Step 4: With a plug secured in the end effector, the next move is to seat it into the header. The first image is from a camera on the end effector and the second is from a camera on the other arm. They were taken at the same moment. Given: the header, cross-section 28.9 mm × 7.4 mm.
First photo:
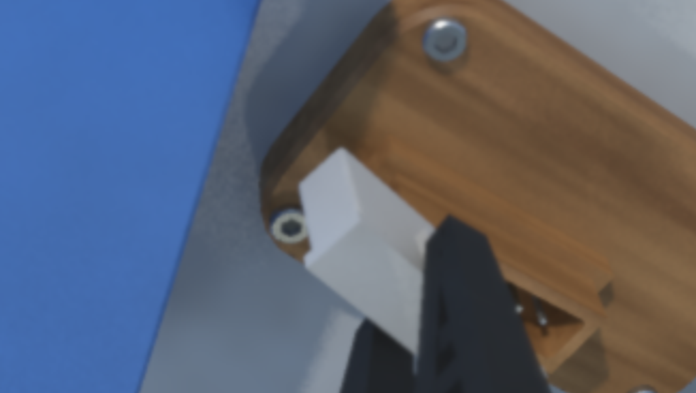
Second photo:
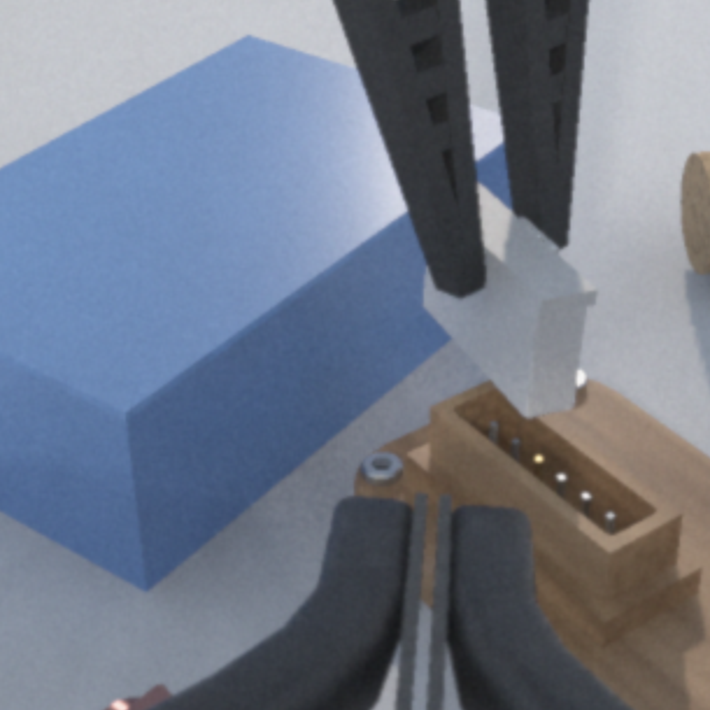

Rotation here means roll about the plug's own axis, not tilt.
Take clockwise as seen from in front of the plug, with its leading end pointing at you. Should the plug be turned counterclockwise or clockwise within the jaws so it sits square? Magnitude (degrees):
16° clockwise
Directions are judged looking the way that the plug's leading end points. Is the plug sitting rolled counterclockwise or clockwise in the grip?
Clockwise
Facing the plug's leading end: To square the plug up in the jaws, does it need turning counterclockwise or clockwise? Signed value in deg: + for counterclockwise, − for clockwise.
-16
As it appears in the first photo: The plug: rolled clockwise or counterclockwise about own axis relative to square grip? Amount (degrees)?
16° clockwise
